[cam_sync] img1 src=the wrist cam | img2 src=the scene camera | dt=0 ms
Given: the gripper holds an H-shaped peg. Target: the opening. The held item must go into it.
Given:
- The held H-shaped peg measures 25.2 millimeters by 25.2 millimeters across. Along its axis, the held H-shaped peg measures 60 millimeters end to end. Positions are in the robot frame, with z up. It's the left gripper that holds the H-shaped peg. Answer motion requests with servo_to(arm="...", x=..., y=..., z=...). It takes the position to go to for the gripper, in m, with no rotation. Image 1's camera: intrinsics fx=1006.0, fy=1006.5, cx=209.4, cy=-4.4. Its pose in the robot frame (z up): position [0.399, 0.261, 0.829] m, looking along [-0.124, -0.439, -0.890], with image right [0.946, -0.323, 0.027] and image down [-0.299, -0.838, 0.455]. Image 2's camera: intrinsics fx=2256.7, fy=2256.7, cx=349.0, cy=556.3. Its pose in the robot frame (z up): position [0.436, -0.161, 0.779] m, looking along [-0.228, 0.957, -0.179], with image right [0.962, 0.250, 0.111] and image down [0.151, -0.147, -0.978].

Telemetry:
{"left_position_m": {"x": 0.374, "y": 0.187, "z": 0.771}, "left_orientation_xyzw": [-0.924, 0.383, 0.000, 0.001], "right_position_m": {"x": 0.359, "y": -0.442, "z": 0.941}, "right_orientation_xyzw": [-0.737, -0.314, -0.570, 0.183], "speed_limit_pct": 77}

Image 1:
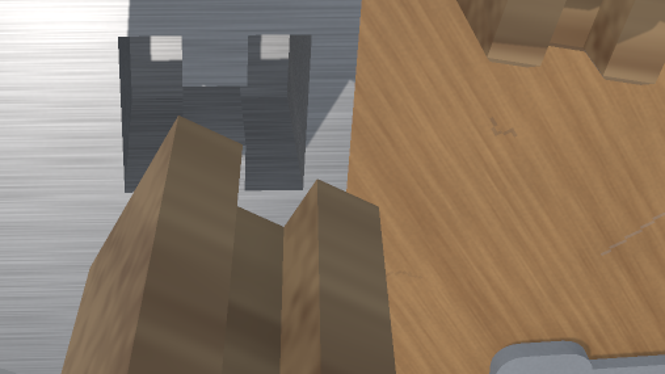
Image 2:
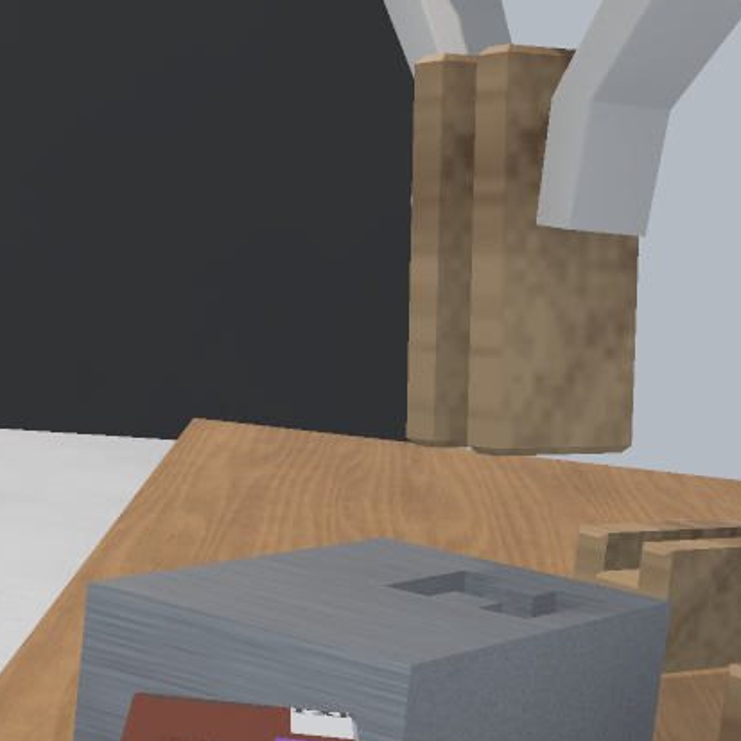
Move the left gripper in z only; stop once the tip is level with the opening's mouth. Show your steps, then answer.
Now at {"x": 0.374, "y": 0.187, "z": 0.771}
Move by {"x": 0.000, "y": 0.000, "z": -0.023}
x: 0.374 + 0.000 = 0.374
y: 0.187 + 0.000 = 0.187
z: 0.771 - 0.023 = 0.748
=> servo_to(arm="left", x=0.374, y=0.187, z=0.748)
